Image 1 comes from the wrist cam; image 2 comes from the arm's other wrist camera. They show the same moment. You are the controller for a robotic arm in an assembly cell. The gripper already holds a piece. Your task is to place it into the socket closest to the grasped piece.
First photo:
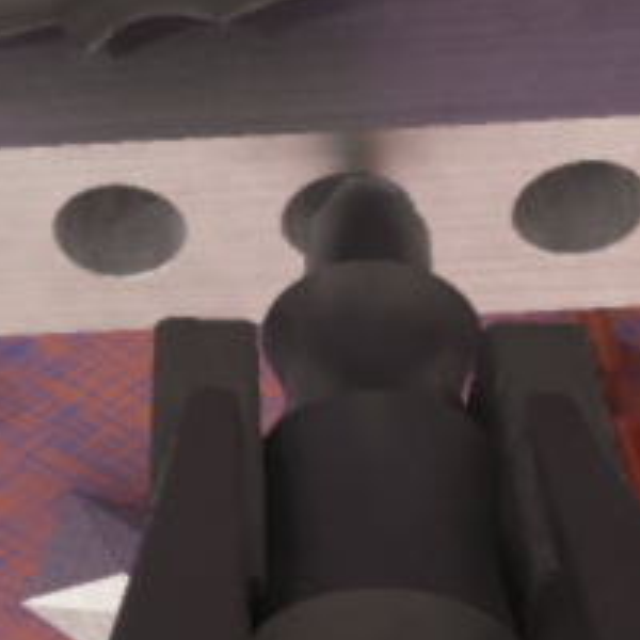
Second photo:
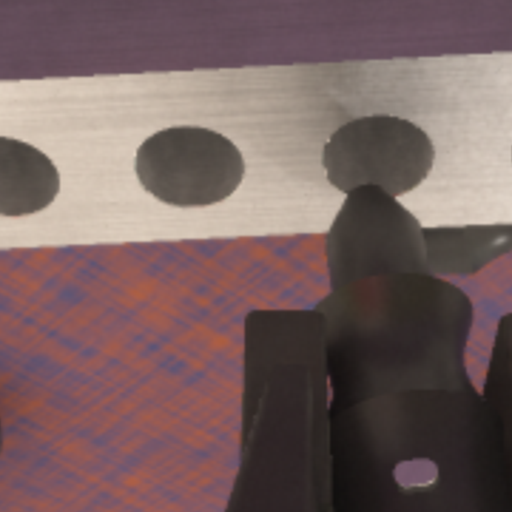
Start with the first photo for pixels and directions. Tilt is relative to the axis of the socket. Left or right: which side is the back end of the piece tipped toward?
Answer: Left

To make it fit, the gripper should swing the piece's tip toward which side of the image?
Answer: Left

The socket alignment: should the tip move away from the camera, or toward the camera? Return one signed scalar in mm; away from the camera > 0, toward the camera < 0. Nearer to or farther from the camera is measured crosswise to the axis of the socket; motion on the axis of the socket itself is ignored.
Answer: +5

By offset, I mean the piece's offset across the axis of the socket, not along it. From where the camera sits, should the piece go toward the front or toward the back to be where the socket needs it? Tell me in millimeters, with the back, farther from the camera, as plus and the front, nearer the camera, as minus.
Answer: +5 mm

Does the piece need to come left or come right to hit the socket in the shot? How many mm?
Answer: Left, 2 mm

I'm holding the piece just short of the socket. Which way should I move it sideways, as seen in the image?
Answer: Left.

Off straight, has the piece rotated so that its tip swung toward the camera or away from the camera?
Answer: Away from the camera

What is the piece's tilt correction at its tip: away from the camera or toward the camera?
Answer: The tip needs 5° toward the camera.

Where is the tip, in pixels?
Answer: [365, 196]

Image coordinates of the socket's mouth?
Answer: [348, 221]

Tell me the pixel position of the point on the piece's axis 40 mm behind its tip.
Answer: [378, 530]

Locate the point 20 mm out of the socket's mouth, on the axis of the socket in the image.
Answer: [365, 375]

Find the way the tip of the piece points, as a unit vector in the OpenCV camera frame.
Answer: [0.07, -0.57, 0.82]

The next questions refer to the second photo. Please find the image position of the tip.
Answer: [367, 198]

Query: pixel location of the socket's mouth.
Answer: [377, 158]

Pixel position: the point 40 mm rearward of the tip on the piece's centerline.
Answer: [416, 488]

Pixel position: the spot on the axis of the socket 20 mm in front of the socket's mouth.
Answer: [390, 276]

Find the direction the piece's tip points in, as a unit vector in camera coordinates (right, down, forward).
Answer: [-0.07, -0.69, 0.72]

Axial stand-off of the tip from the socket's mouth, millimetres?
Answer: 2 mm

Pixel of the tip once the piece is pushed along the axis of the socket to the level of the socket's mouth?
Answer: [366, 189]

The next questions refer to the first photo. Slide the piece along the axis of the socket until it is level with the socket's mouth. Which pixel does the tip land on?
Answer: [363, 185]
